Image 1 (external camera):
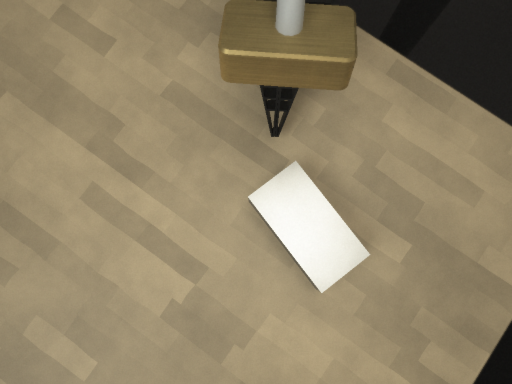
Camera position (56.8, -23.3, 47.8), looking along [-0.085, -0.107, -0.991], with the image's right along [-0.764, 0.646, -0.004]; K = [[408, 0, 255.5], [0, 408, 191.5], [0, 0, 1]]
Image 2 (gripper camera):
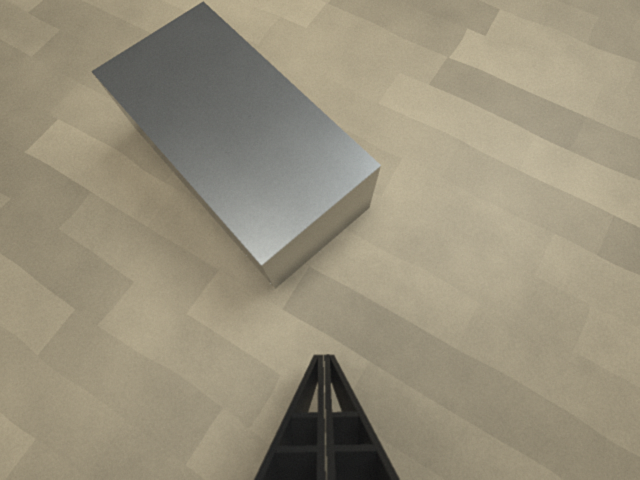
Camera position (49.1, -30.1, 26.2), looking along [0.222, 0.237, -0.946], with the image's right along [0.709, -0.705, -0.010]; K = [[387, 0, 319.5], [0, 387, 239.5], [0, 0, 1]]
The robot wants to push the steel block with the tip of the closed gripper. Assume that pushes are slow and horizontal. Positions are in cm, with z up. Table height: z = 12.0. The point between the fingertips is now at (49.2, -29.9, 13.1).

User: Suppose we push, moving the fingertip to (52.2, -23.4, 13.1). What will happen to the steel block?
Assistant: It slides along with almost no turn.
